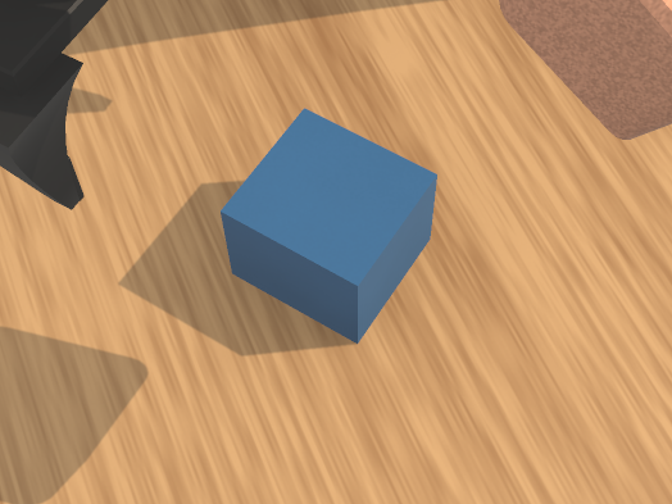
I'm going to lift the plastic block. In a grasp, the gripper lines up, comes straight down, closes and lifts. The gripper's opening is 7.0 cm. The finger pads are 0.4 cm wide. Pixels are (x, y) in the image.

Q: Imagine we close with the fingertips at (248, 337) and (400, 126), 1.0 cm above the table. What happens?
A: It's held firmly, and lifts cleanly.
